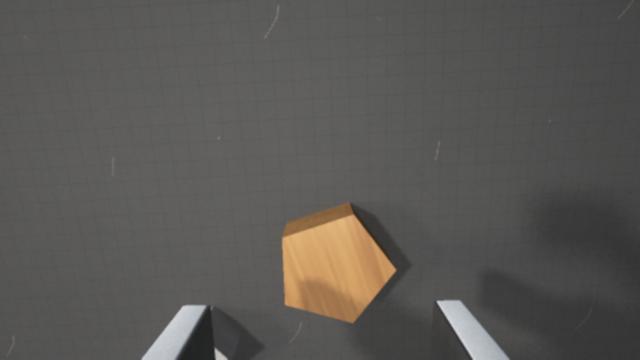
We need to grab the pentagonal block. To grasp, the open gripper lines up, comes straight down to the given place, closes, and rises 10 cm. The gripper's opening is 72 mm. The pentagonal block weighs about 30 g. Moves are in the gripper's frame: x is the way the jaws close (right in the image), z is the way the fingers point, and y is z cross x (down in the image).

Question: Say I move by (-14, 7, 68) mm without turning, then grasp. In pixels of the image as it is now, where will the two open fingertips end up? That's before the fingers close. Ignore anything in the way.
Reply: (230, 259) and (362, 256)

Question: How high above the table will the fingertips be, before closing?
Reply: 8 mm

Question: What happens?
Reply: A finger hits the pentagonal block on the way in.
